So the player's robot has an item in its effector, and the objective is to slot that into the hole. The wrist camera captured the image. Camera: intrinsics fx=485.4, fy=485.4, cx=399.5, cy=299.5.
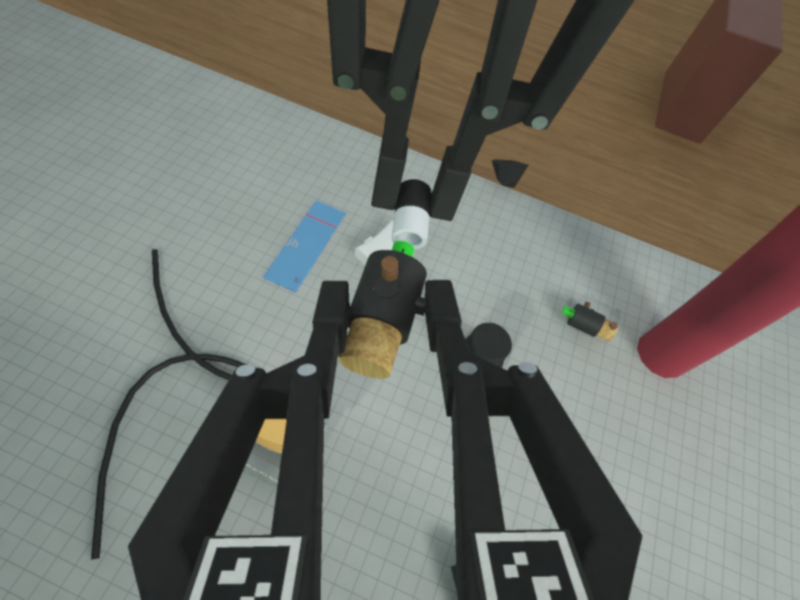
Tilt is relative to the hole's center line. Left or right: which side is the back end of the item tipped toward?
Left
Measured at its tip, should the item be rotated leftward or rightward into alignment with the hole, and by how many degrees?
Leftward, 10°
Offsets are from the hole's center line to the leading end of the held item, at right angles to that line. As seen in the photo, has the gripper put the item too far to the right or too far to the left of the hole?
It has put it too far to the left.
